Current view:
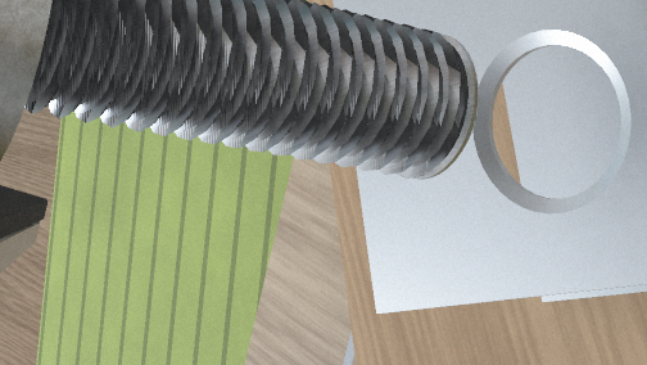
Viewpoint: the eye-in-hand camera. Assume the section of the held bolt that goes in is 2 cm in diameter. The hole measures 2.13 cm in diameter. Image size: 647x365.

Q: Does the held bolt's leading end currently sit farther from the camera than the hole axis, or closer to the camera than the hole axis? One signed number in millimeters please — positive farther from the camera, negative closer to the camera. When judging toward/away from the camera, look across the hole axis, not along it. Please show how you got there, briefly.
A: Tip at (431, 106), hole at (546, 120)
Gap along the axis ≈ 19.0 mm
Pushed straight in, it lands at (523, 114)
Its miss has a component of 22.6 px farther from the camera
Scale that way ≈ 6.13 px/mm
Offset = 22.6 / 6.13 = 3.7 mm
So: +3.7
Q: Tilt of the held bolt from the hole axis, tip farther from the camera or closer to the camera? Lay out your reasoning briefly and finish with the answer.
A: Tip at (431, 106)
50 mm back along its center line: (77, 33)
If it were straight, that would be at (106, 81)
The difference has a component of 42.0 px farther from the camera
At about 4.63 px/mm, that's 42.0 / 4.63 = 9.1 mm
Its back end leans asin(9.1 / 50) = 10° that way, so its tip points closer to the camera
So: closer
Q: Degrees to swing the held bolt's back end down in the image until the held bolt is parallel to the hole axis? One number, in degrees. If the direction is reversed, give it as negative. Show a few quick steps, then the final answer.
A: Tip at (431, 106)
50 mm back along its center line: (77, 33)
If it were straight, that would be at (106, 81)
The difference has a component of 47.9 px up in the image
At about 9.1 px/mm, that's 47.9 / 9.1 = 5.3 mm
Its back end leans asin(5.3 / 50) = 6° that way, so its tip points down in the image
So: +6
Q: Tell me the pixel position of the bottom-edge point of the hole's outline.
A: (541, 198)
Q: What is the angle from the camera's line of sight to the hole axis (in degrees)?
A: 36°
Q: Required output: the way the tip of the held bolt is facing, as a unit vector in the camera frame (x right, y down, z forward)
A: [0.91, 0.19, 0.38]
